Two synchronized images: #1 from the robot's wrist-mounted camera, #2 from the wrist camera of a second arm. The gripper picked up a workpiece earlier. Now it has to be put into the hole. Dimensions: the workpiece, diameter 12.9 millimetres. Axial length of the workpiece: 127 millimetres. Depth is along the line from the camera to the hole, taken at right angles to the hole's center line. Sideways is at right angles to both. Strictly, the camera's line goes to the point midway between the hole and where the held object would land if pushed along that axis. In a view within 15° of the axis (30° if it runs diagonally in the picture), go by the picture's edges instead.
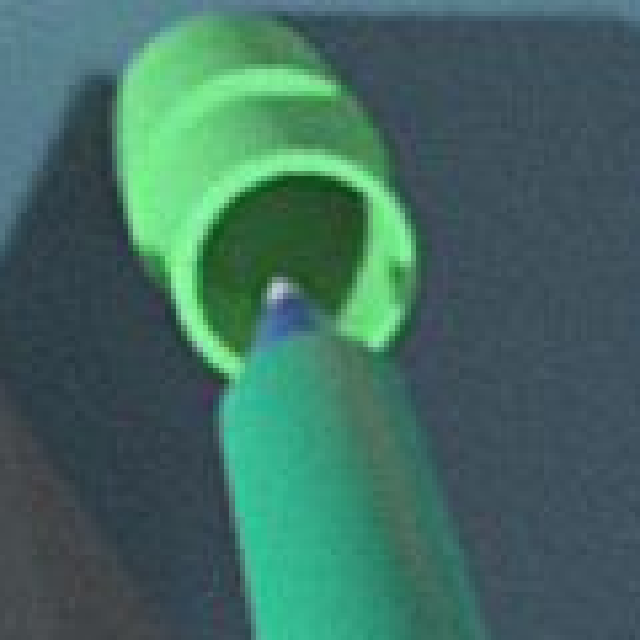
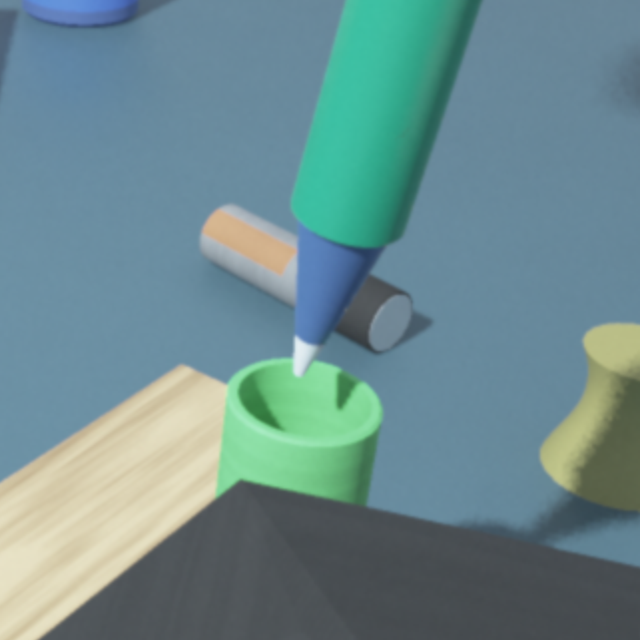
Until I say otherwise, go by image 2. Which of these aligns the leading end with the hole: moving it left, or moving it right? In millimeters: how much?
Right, 0.9 mm
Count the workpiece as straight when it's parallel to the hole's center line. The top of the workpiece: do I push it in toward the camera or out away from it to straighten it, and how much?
Out away from the camera, 5 degrees
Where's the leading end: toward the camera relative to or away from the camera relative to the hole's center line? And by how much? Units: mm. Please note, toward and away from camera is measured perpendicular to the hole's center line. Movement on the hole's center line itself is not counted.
Toward, 1.4 mm
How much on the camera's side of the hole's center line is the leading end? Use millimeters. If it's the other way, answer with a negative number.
1.4
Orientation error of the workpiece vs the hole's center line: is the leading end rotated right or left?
Left
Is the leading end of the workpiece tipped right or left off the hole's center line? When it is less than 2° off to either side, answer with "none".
Left
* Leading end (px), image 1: (281, 287)
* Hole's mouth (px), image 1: (296, 274)
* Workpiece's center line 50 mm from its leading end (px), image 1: (362, 613)
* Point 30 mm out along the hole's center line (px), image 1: (349, 380)
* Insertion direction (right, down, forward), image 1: [0.01, -0.44, 0.90]
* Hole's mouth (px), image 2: (304, 398)
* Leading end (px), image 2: (299, 373)
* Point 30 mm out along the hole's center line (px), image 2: (335, 177)
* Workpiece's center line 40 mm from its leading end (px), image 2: (388, 80)
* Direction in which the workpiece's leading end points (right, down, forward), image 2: [-0.11, 0.82, 0.56]
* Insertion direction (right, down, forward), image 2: [-0.01, 0.88, 0.47]
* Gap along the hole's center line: 4.4 mm
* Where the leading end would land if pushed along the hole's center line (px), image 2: (295, 403)
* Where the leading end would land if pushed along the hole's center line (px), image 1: (274, 273)
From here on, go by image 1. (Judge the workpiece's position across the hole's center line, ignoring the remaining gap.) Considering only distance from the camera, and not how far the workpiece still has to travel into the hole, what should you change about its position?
Move it farther from the camera
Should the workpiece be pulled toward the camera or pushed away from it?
pushed
